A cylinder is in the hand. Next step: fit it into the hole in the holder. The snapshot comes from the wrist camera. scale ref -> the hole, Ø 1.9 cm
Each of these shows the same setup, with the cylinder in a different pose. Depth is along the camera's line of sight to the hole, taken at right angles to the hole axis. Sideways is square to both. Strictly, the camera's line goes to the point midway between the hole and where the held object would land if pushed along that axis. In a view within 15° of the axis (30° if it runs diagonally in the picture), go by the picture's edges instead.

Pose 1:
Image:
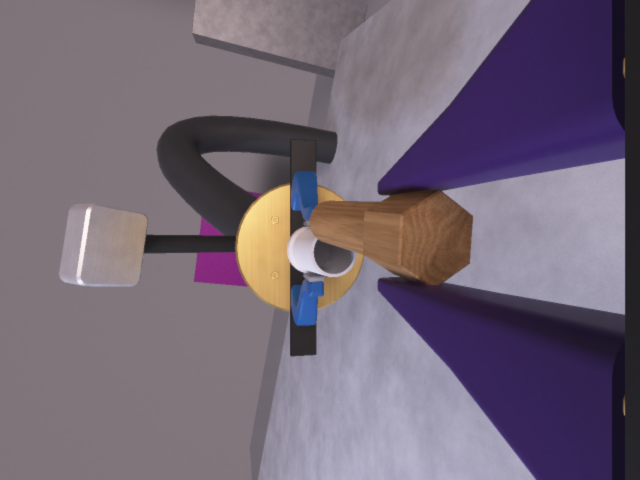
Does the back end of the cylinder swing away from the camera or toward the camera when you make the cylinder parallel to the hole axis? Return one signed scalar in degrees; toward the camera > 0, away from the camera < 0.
0

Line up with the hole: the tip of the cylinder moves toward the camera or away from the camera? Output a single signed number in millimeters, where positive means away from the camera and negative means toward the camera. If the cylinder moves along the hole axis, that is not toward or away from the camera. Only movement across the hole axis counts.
+3.5
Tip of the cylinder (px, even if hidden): [327, 221]
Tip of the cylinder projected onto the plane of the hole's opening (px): [326, 221]

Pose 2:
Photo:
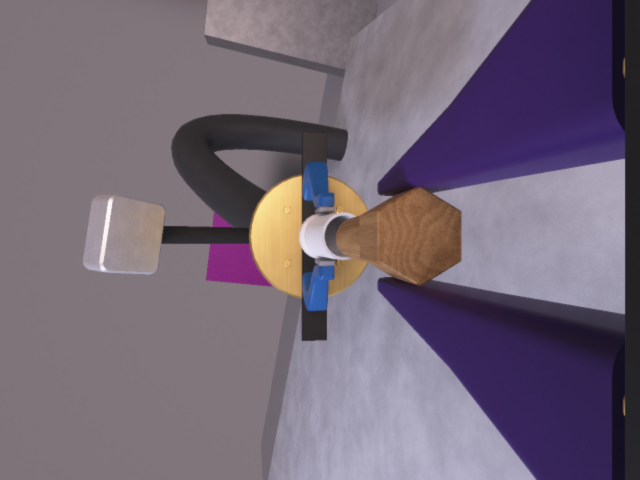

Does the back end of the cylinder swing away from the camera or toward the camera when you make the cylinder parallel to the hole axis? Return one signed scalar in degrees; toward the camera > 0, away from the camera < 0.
-11

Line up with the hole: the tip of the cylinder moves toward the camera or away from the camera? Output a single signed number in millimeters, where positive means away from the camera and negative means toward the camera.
-2.2
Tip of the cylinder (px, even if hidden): [355, 238]
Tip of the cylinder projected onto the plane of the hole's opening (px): [348, 238]

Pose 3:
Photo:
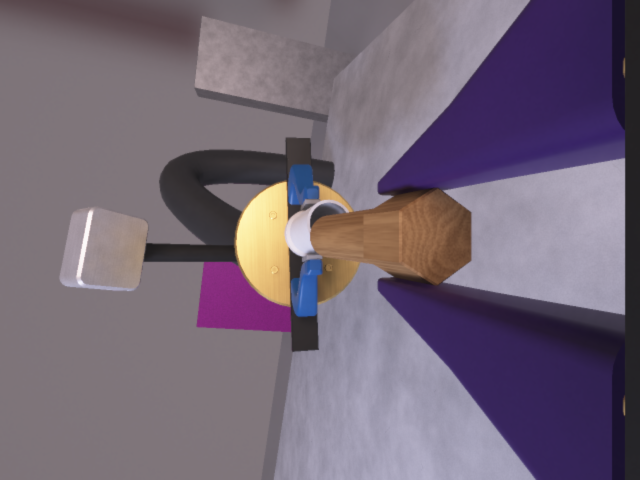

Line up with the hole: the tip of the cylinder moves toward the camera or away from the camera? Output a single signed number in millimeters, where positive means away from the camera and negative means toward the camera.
+4.4
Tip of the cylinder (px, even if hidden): [328, 236]
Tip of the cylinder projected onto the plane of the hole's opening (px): [325, 237]

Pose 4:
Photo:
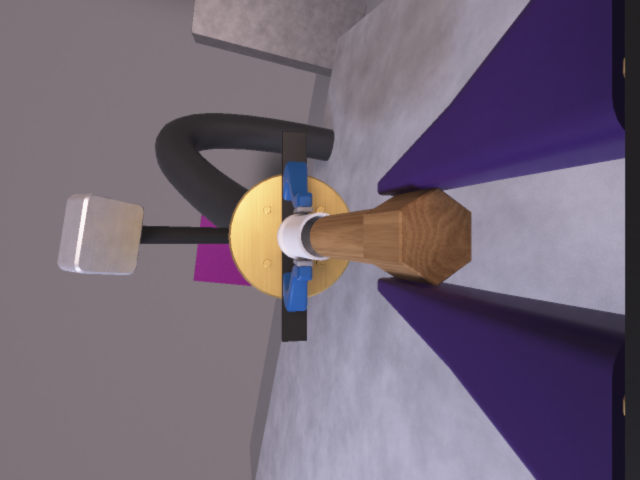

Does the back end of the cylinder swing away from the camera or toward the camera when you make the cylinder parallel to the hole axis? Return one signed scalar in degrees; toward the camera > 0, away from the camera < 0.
0

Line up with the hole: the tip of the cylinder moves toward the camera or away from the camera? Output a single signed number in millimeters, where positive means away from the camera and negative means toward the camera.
0.0
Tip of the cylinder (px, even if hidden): [328, 236]
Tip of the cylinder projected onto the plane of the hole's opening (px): [321, 236]

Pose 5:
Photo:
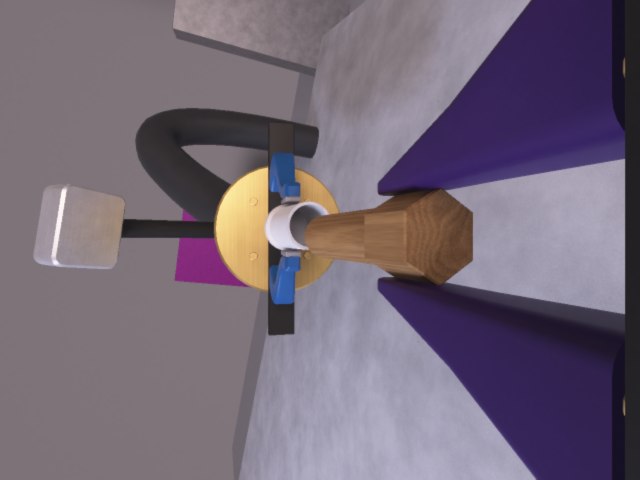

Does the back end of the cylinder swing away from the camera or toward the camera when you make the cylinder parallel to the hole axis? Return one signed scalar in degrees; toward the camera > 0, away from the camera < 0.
0

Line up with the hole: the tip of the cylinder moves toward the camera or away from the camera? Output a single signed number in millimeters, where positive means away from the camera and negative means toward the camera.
-2.2
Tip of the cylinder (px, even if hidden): [322, 236]
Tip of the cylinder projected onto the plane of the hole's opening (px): [314, 236]

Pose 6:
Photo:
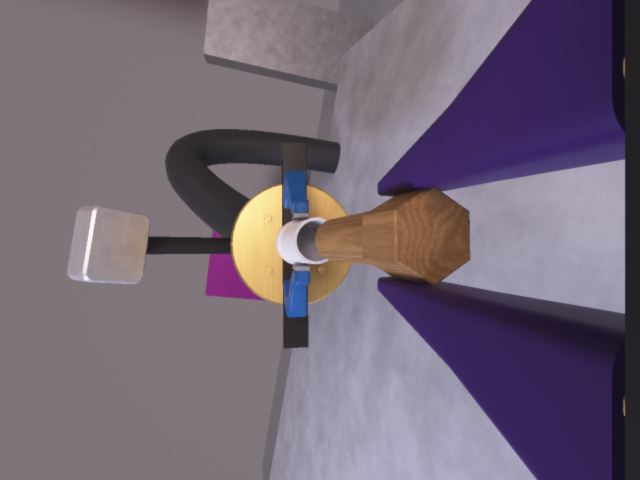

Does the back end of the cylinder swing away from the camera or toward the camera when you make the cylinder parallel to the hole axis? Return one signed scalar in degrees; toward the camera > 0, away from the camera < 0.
-1

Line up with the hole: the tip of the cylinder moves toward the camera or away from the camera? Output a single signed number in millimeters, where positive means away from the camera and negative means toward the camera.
-3.5
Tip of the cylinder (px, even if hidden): [333, 239]
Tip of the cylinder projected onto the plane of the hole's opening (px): [323, 240]

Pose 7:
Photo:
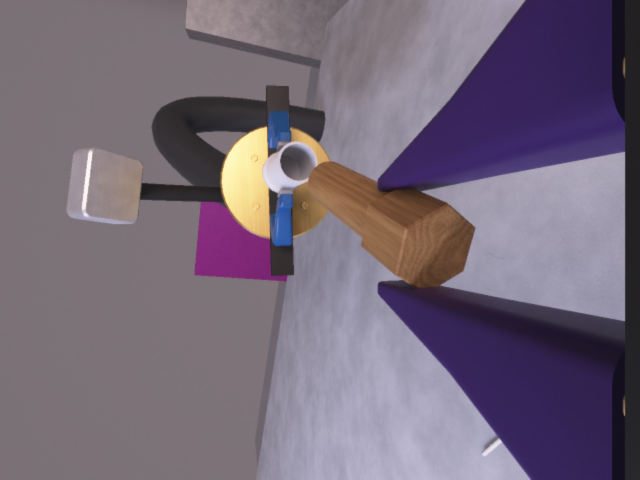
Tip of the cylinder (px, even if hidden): [326, 181]
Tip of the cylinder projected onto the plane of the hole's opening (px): [299, 192]
